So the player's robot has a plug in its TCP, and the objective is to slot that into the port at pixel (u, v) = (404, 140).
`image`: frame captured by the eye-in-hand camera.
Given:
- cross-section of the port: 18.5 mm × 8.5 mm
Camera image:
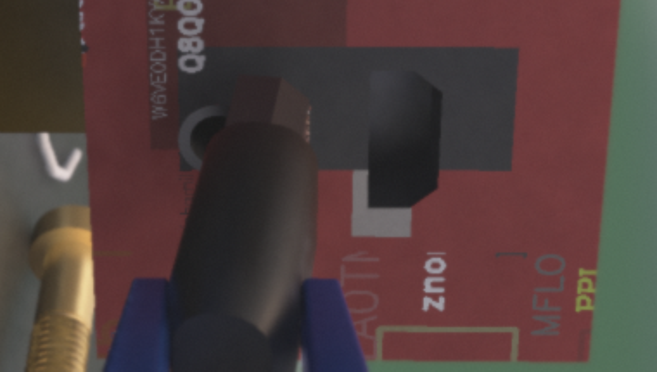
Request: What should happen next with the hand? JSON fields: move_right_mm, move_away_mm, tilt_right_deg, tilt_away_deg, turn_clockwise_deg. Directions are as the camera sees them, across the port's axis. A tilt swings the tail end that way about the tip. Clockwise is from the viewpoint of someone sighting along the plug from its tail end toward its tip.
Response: {"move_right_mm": 15.2, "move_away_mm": 3.6, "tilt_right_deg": 8, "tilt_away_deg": -5, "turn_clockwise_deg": -1}
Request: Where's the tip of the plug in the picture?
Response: (274, 142)
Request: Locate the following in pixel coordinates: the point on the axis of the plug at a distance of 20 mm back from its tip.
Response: (250, 250)
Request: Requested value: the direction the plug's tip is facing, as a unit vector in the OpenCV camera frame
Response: [0.15, -0.46, 0.88]
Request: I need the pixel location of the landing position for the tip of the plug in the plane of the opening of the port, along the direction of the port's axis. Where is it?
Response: (274, 124)
